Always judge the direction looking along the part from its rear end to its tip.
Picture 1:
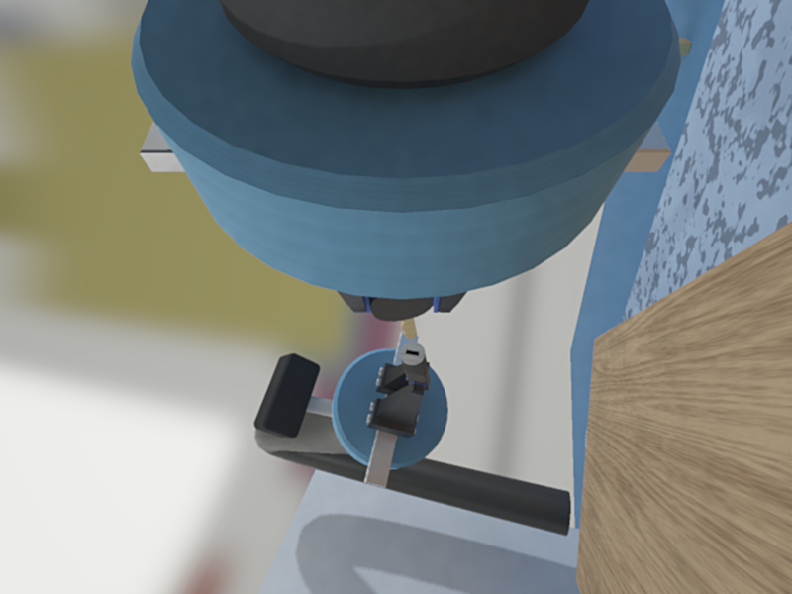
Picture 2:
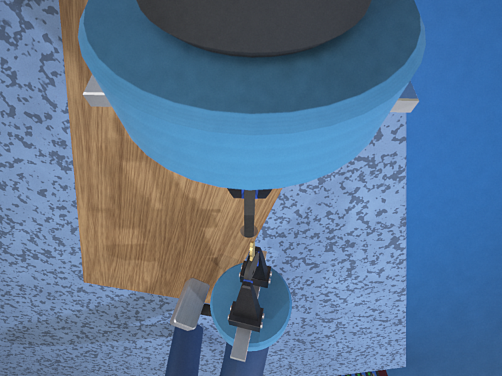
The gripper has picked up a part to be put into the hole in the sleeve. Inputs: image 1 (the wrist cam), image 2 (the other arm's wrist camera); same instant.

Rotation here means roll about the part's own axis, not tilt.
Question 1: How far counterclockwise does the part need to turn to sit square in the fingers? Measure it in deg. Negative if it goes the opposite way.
-10
